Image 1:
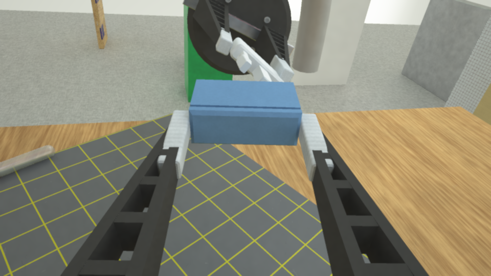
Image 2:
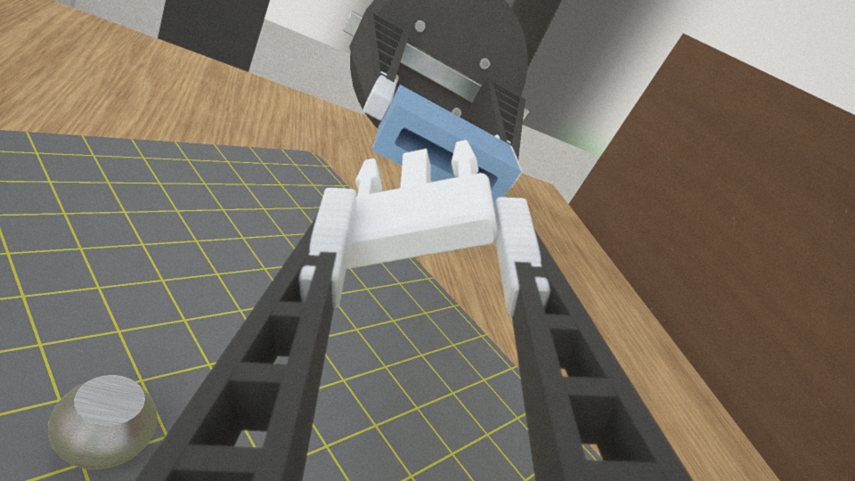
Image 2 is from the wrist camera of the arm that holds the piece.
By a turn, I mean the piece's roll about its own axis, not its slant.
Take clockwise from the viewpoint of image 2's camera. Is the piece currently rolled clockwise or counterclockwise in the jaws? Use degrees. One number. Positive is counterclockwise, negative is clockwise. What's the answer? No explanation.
16
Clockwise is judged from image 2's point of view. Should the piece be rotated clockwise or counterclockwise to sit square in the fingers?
clockwise
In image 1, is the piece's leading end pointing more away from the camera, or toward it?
toward
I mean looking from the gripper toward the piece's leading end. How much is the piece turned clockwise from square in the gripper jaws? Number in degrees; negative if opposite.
-16
